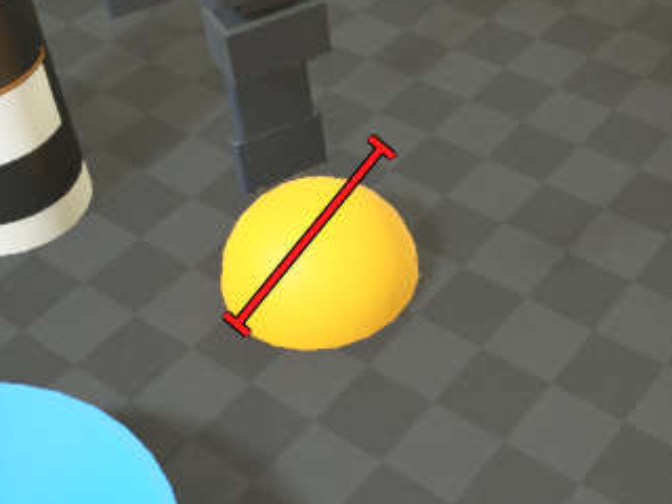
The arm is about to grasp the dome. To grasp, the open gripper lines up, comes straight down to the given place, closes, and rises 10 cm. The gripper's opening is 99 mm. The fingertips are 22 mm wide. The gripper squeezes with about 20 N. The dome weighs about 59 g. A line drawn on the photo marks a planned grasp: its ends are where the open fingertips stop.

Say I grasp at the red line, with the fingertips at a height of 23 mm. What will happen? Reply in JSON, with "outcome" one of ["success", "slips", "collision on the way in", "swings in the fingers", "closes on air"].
{"outcome": "slips"}
